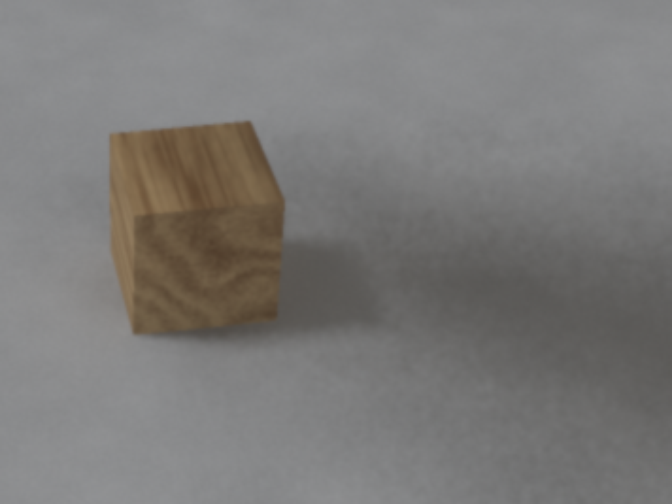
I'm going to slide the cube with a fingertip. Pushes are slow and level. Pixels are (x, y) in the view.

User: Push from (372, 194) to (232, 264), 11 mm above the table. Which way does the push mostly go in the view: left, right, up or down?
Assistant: left

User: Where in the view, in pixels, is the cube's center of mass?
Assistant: (192, 226)

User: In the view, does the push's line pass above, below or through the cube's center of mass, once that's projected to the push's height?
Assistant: Below it

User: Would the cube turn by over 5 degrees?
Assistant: Yes
